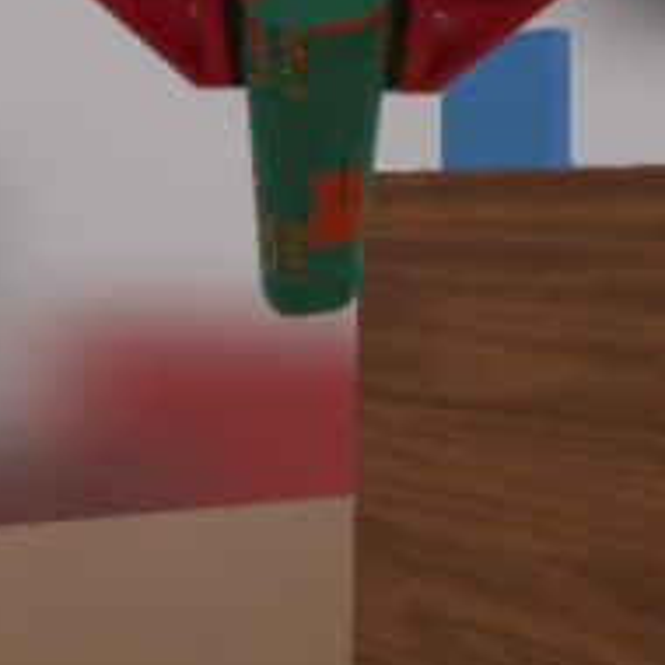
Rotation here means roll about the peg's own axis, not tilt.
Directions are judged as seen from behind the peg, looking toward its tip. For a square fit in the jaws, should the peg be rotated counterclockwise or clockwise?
clockwise
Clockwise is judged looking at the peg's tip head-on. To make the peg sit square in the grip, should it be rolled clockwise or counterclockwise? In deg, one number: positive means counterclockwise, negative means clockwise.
11
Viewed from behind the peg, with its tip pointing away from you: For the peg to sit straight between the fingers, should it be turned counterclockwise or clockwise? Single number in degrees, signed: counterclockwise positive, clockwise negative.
-11
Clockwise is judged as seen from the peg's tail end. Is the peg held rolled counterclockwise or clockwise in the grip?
counterclockwise
